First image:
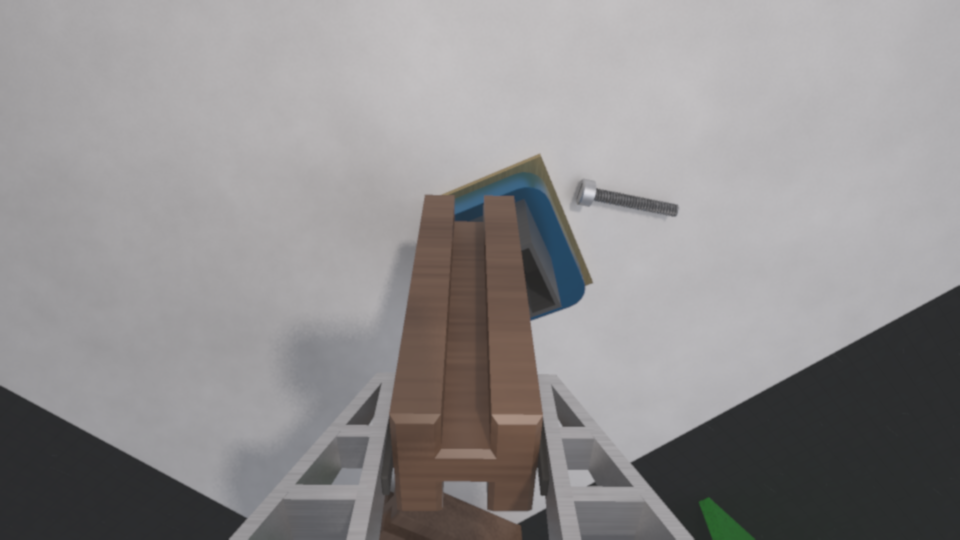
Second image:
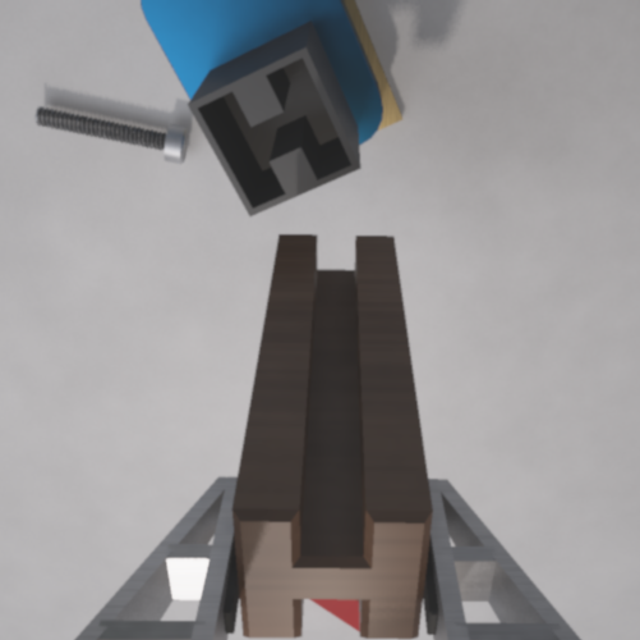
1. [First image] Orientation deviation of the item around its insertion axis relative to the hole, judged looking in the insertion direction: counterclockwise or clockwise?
clockwise
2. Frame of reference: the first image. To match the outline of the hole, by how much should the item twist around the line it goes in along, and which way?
Anticlockwise, 25°.
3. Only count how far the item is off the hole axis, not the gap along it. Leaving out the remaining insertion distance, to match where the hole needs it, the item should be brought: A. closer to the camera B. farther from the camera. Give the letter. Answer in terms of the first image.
B
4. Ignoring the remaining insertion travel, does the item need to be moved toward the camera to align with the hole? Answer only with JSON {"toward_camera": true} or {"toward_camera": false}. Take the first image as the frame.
{"toward_camera": false}
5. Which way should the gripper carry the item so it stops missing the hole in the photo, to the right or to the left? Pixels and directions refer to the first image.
It should carry it to the right.
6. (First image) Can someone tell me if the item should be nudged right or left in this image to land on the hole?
It should be nudged right.
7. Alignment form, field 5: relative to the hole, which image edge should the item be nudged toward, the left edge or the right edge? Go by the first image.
Right edge
